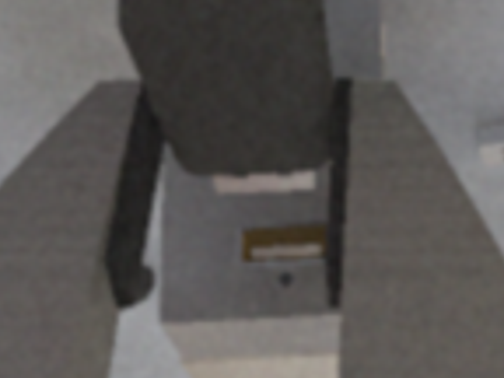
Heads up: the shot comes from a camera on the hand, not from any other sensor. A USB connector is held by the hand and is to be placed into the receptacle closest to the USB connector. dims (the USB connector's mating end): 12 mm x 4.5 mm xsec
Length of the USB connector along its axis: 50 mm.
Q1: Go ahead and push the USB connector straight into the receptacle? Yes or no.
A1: Yes. It's lined up and straight, so slide it straight in.
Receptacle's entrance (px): [285, 243]
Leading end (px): [266, 174]
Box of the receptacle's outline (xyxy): [241, 224, 330, 263]
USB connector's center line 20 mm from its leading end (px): [248, 108]
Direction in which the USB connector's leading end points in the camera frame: [0.00, 0.39, 0.92]
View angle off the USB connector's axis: 22 degrees
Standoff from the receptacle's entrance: 26.8 mm
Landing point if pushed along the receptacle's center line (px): [285, 242]
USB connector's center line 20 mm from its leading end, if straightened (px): [248, 108]
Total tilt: 0 degrees
